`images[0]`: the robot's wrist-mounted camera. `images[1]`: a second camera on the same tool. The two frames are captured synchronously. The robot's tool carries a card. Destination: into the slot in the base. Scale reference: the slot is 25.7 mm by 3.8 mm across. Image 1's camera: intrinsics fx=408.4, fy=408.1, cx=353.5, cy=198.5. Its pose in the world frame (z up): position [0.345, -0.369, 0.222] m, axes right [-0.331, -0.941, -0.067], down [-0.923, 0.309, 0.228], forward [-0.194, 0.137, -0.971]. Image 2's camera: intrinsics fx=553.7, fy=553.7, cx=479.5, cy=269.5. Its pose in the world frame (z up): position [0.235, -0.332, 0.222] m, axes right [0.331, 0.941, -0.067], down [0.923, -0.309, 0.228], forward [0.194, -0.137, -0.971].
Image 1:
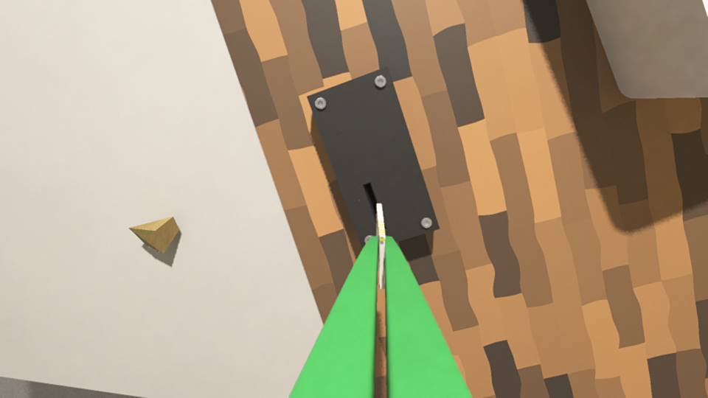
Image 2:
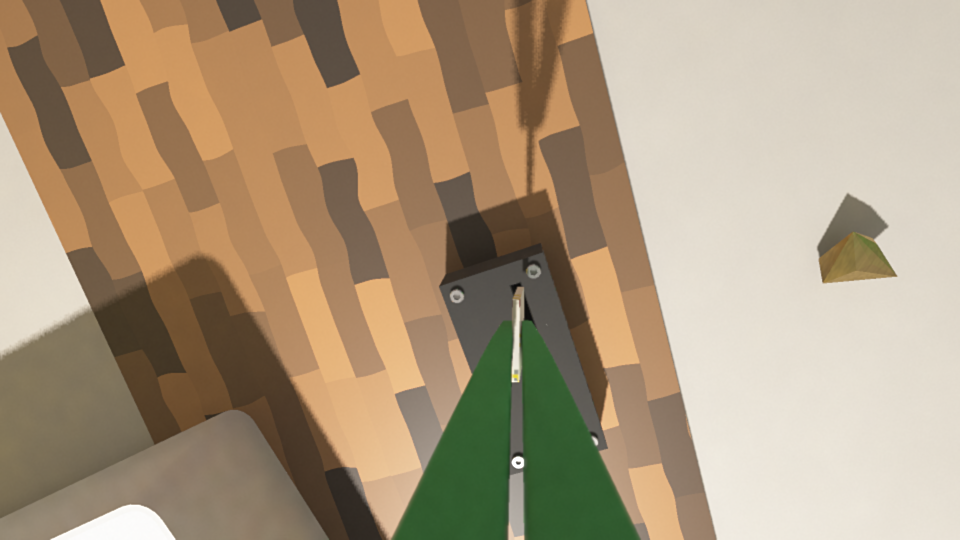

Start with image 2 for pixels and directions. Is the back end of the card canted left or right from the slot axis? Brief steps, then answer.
Leading end at (520, 321)
30 mm back along its center line: (516, 339)
If it were straight, that would be at (521, 354)
The difference has a component of 4.4 px left
At about 3.45 px/mm, that's 4.4 / 3.45 = 1.3 mm
Its back end leans asin(1.3 / 30) = 2° that way, so its leading end points right
So: left

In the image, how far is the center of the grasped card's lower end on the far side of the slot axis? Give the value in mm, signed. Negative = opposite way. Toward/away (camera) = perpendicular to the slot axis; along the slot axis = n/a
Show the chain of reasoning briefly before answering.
Image 2: leading end at (520, 321), slot at (526, 315)
Image 1: leading end at (378, 227), slot at (374, 207)
Let g be the gap along the axis, d the offset away from image 2's camera, and s the offset to the right in image 2
s ≈ -2.1 mm
In image 2 it looks 2.2 mm out along the axis: 0.31 g + 0.95 d + 0.02 s = 2.2
In image 1 it looks 9.0 mm out along the axis: 0.25 g - 0.96 d + 0.1 s = 9.0
Solving: g = 20.4 mm, d = -4.3 mm
So: -4.3

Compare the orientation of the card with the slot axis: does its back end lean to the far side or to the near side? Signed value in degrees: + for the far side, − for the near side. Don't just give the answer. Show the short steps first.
If it were straight, the card would be seen about 18° from end-on
It's seen about 10° from end-on
Its back end leans 18 - 10 = 8° to the near side, so its leading end points to the far side
So: -8

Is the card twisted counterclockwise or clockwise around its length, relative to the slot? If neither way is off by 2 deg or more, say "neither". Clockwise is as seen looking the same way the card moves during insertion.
clockwise

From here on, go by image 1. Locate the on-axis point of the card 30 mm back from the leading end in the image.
(381, 260)

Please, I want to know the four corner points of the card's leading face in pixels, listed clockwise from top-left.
(376, 203), (381, 203), (380, 250), (376, 250)

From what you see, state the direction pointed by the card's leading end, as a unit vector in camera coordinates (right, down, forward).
[0.02, -0.37, 0.93]

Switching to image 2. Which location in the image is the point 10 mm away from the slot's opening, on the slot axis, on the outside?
(526, 323)

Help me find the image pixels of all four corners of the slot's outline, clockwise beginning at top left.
(510, 285), (520, 282), (541, 343), (532, 346)

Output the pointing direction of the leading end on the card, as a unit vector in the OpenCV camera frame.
[0.12, -0.08, 0.99]

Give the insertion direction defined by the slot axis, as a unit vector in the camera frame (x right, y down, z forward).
[0.07, -0.23, 0.97]

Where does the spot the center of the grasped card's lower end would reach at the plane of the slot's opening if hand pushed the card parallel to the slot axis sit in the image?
(520, 304)

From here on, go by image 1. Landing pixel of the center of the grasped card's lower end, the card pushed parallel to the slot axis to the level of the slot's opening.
(379, 215)

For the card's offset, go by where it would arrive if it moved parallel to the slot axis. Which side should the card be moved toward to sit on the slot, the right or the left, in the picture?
left

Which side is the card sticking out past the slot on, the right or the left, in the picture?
right
